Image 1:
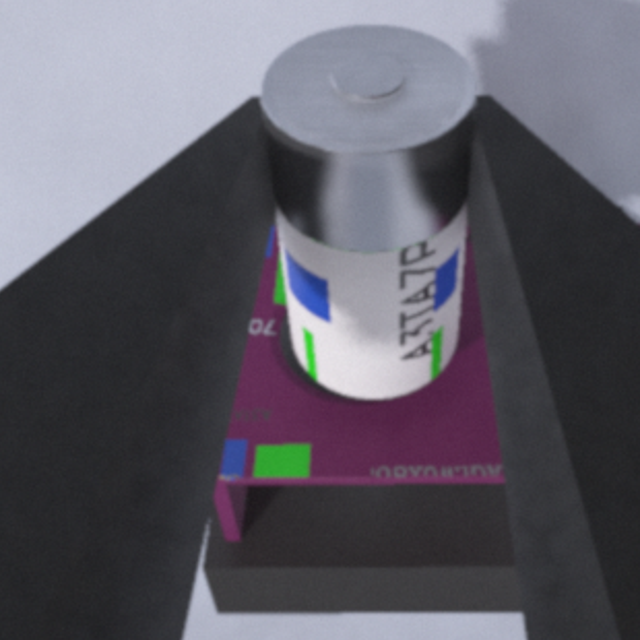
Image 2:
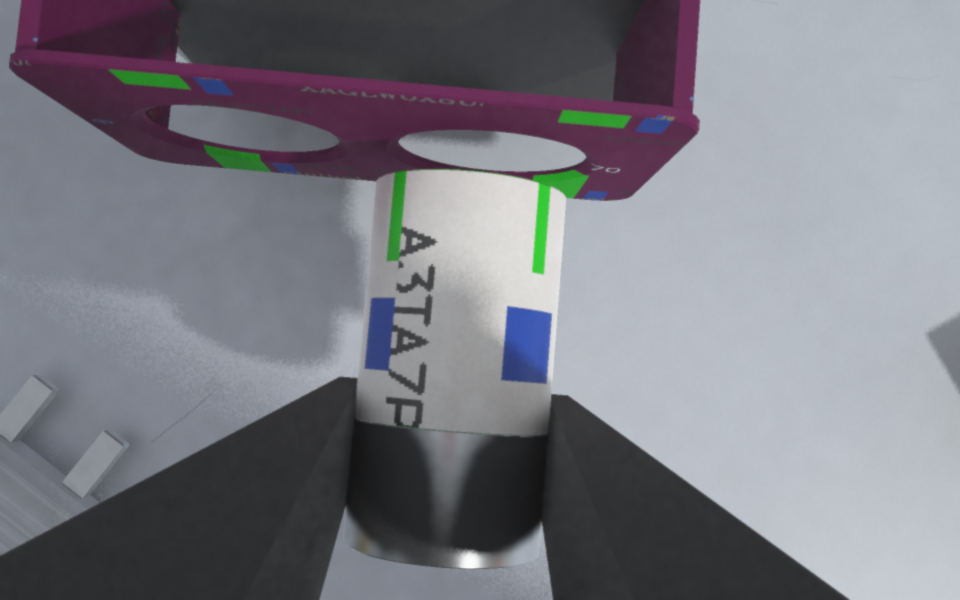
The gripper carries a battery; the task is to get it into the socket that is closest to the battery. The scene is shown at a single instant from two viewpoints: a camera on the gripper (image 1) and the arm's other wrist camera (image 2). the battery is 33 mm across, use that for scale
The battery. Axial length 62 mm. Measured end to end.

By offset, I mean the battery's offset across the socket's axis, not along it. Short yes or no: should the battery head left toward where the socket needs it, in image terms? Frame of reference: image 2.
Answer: No
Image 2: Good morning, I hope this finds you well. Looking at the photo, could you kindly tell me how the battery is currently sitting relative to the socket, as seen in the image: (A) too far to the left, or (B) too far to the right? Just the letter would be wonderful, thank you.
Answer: A
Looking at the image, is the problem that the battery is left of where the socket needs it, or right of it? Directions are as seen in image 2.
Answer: It's left of it.
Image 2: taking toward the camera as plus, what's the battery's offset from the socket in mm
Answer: +6 mm
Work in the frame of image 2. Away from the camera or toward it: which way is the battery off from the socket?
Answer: toward
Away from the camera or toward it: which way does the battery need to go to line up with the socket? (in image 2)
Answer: away
